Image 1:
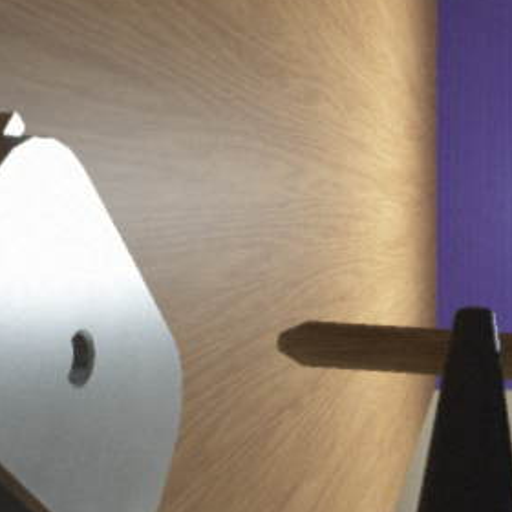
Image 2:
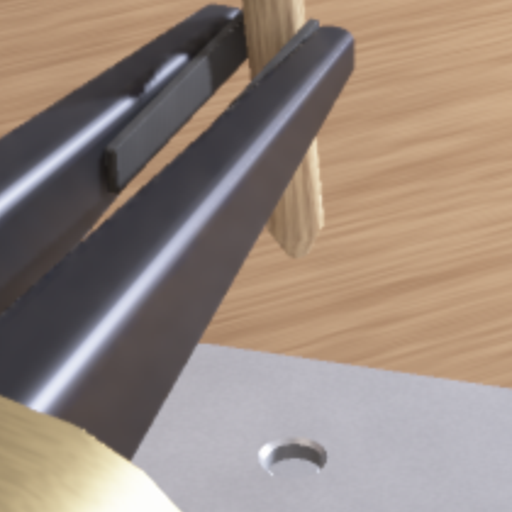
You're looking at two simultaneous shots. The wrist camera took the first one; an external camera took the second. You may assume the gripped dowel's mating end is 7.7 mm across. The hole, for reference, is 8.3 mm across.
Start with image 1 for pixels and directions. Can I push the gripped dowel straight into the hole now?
No. Swing the gripped dowel's back end 4 degrees toward the top of the picture and 4 degrees further from the camera, pivoting on its leading end. Shift the gripped dowel 2.8 mm toward the bottom of the picture and 2.1 mm nearer to the camera. Then slide it straight in.
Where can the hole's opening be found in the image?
(80, 358)
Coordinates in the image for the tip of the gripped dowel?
(280, 341)
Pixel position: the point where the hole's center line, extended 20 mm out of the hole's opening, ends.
(200, 358)
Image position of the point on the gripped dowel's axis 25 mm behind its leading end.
(426, 351)
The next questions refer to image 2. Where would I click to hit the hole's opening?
(293, 457)
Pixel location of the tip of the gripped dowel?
(297, 251)
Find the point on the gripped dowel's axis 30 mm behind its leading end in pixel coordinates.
(278, 62)
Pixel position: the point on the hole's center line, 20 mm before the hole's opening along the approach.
(289, 341)
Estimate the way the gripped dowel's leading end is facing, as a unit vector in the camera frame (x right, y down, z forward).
[0.07, 0.73, 0.68]
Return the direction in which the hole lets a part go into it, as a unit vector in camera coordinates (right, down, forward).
[0.02, 0.78, 0.62]
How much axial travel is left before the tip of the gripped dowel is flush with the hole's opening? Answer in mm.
32.6 mm
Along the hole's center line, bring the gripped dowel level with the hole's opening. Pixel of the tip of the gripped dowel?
(302, 443)
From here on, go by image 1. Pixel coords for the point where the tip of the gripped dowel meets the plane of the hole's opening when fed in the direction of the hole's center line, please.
(88, 341)
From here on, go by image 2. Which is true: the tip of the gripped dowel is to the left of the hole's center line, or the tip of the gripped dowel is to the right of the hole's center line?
Right
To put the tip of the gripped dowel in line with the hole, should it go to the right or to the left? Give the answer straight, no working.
Left
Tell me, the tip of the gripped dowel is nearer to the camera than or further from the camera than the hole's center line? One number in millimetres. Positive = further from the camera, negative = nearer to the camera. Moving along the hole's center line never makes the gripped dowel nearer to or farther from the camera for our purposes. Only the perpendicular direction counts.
+3.2
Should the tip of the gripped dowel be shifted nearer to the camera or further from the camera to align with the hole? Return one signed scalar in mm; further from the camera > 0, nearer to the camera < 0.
-3.2
